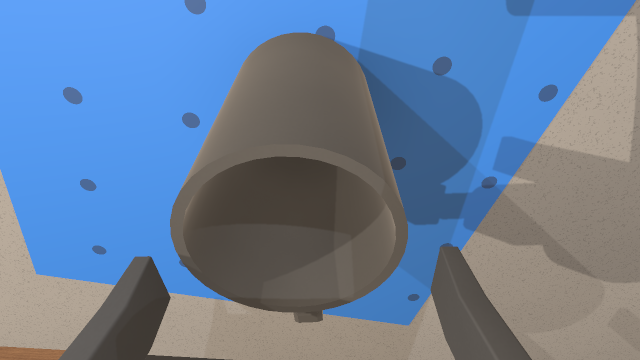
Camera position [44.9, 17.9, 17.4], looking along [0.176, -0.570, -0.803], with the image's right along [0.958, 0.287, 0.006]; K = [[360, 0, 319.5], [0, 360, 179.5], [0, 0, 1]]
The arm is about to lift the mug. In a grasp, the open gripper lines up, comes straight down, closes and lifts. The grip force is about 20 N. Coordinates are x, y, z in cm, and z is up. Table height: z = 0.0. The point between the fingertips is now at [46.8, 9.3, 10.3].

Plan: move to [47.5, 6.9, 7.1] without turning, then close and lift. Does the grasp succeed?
Yes.

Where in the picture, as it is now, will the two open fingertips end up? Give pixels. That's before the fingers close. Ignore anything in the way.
[204, 253] and [403, 246]
